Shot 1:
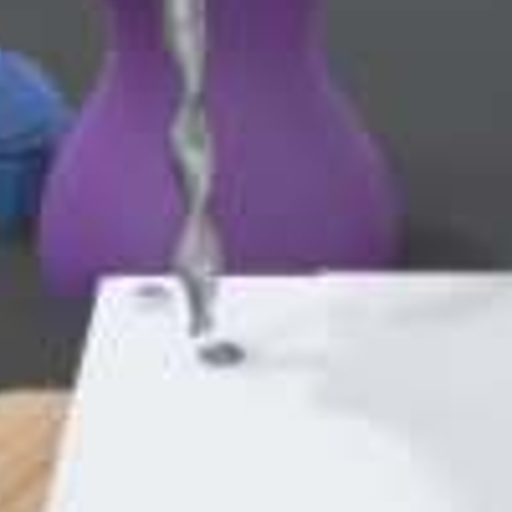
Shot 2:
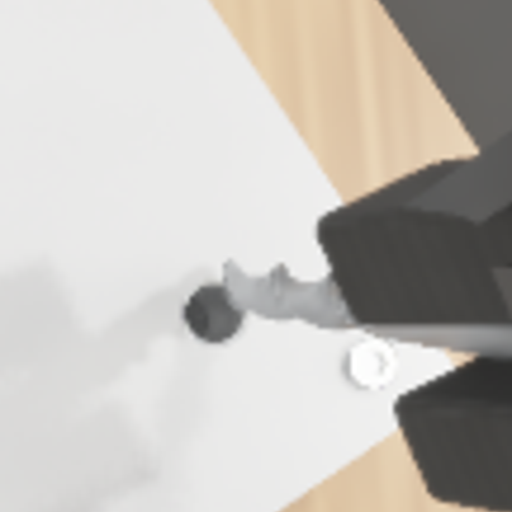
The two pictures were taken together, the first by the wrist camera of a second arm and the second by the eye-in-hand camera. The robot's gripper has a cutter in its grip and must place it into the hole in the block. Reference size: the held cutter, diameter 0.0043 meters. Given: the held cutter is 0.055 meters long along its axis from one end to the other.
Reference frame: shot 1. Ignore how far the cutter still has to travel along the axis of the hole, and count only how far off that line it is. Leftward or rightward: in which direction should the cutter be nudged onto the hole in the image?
Rightward
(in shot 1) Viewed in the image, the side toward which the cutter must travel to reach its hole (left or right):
Right
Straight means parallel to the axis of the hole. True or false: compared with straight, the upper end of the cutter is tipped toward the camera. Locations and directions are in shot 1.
False
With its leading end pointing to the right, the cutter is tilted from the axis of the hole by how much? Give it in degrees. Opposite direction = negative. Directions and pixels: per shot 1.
1
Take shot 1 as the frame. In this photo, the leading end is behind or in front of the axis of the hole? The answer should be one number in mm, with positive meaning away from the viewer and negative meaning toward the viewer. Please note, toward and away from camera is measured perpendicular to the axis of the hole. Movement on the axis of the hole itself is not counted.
-1.0
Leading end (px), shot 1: [201, 329]
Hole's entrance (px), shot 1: [222, 351]
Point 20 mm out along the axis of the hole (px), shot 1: [216, 164]
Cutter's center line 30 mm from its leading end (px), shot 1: [182, 23]
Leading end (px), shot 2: [235, 285]
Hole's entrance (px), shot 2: [215, 313]
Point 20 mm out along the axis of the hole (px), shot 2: [275, 299]
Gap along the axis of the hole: 3.2 mm
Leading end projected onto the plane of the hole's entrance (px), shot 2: [226, 288]
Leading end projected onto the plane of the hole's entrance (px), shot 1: [203, 358]
